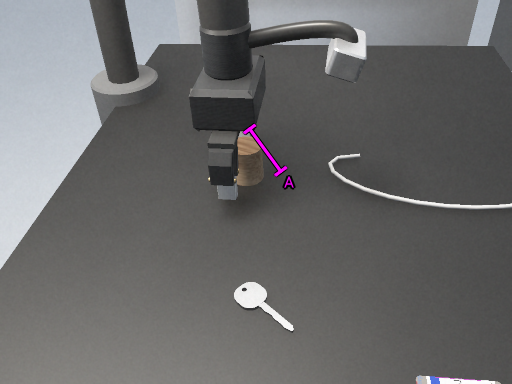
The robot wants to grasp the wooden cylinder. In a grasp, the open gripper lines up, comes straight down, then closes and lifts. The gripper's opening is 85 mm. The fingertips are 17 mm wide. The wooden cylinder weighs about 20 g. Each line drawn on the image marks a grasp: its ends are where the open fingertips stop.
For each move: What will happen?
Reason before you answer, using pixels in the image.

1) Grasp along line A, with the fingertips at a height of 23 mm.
Open fingertips: [249, 129] and [280, 171]
Way in: clear.
The fingers overlap it by 15 mm from their tips.
They only catch its edge, so the first finger pushes it aside.
Answer: A finger catches its edge, and pushes it aside.
